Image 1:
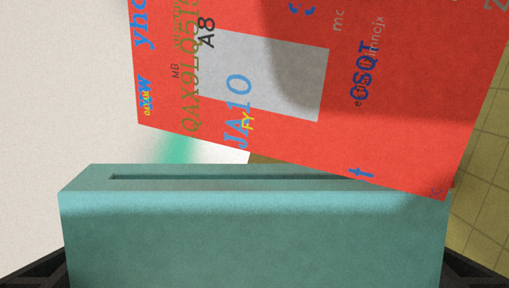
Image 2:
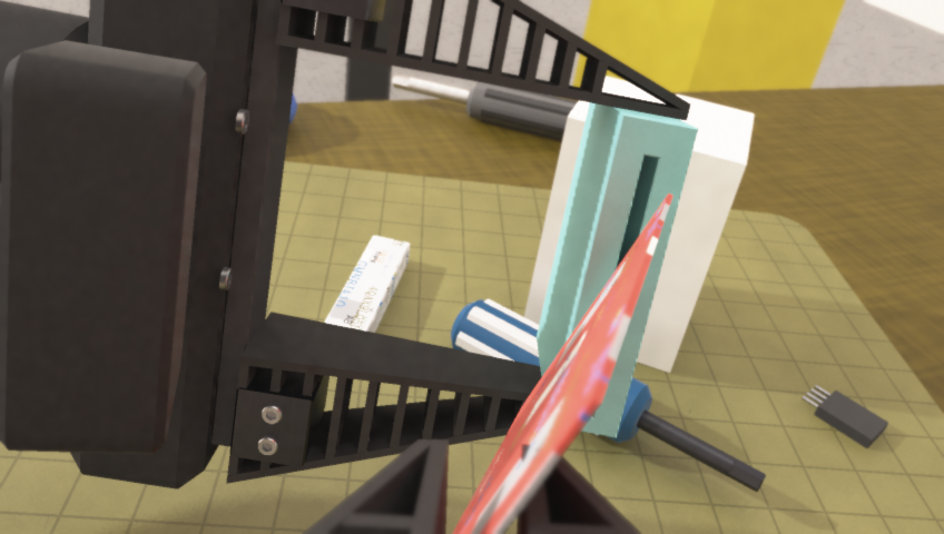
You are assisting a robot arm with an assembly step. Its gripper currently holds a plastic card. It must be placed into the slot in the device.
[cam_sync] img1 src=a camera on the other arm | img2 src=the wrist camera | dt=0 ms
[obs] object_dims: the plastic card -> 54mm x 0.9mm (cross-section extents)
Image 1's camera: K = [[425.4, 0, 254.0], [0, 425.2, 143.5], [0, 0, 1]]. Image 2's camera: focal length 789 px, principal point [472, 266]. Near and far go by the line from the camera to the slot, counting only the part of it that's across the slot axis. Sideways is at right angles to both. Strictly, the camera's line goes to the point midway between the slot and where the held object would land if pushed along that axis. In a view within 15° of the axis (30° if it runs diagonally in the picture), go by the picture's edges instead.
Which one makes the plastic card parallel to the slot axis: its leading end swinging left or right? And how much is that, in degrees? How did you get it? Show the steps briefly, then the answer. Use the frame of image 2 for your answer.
Leading end at [592, 307]
50 mm back along its center line: [534, 426]
If it were straight, that would be at [636, 428]
The difference has a component of 94.1 px left
At about 7.29 px/mm, that's 94.1 / 7.29 = 12.9 mm
Its rear end leans asin(12.9 / 50) = 15° that way, so its leading end points right
Final answer: 15° left
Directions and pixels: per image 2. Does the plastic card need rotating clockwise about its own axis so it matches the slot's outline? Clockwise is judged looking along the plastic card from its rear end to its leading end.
no
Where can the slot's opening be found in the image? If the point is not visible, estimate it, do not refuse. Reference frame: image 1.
[262, 176]
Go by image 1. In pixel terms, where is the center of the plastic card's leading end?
[277, 158]
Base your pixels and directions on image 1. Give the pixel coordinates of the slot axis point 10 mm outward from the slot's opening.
[263, 123]
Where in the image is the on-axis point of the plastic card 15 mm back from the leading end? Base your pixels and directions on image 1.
[287, 76]
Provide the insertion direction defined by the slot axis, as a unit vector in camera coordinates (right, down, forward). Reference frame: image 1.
[0.00, 0.96, 0.29]
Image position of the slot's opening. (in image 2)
[617, 292]
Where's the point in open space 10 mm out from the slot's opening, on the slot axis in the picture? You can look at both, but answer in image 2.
[625, 309]
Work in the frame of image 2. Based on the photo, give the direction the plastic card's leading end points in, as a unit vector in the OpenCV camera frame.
[0.30, -0.28, 0.91]
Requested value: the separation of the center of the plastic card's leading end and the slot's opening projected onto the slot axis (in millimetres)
5.2
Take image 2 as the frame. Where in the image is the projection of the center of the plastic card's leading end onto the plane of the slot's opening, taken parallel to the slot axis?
[589, 299]
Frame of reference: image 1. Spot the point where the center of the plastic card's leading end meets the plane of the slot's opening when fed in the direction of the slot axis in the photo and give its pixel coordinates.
[277, 186]
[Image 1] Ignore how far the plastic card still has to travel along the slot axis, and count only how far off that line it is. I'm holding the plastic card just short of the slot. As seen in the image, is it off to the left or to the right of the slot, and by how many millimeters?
To the right, 2.6 mm
